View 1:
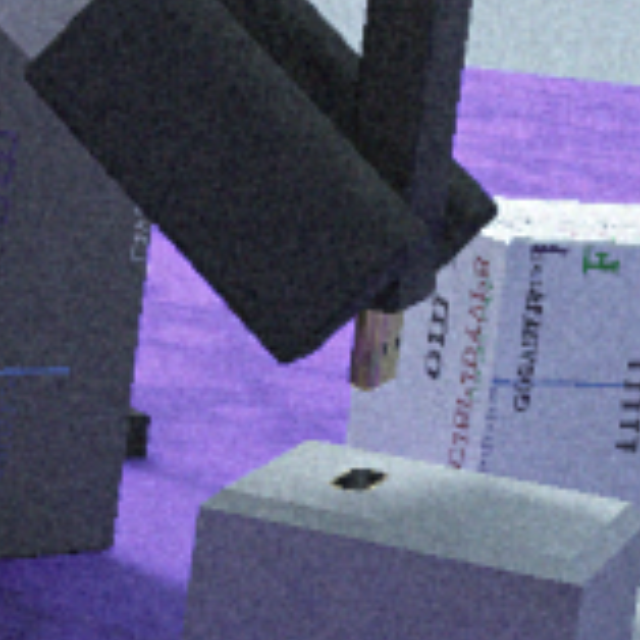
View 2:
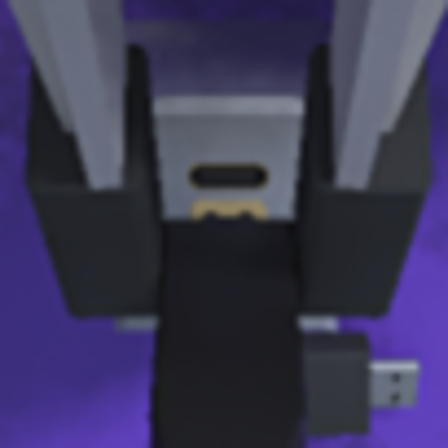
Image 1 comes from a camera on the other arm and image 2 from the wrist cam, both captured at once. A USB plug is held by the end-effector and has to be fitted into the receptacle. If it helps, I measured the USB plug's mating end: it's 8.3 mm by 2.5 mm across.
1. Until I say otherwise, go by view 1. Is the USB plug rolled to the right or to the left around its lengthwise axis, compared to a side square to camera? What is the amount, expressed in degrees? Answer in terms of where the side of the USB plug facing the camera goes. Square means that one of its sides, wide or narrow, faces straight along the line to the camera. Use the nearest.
14° left
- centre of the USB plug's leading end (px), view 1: (371, 382)
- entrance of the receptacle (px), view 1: (359, 479)
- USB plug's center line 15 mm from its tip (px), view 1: (394, 204)
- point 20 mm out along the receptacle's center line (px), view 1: (389, 243)
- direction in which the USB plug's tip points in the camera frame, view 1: [-0.11, 0.99, 0.10]
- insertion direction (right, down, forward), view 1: [-0.11, 0.99, 0.10]
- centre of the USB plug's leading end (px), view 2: (228, 208)
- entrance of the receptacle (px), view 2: (228, 176)
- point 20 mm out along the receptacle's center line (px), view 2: (228, 260)
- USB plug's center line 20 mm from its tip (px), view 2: (228, 301)
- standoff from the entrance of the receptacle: 8.2 mm
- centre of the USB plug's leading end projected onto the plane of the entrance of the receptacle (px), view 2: (228, 176)
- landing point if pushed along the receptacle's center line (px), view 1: (359, 479)
